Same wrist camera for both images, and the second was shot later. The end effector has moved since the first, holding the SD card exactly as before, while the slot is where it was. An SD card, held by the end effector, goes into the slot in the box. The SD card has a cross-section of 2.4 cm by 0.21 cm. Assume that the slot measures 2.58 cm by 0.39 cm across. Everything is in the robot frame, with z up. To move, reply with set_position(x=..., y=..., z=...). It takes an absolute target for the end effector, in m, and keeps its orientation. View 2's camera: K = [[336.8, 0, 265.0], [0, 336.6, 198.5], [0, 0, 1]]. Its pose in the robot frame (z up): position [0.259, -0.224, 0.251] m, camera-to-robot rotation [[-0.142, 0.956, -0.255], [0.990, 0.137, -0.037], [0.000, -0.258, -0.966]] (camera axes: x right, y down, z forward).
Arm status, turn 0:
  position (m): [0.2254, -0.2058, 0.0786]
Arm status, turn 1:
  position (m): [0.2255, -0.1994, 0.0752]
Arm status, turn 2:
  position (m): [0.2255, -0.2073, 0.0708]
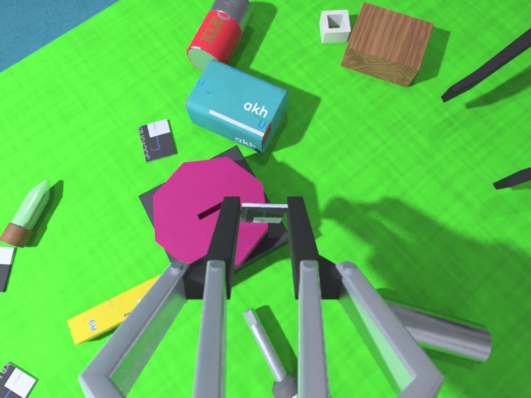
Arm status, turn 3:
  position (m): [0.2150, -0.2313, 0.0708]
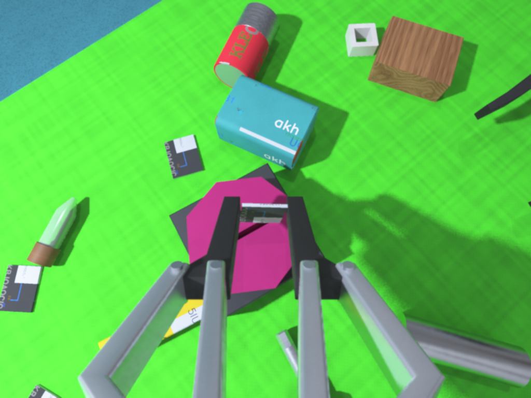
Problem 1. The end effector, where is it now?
[0.2150, -0.2313, 0.0708]
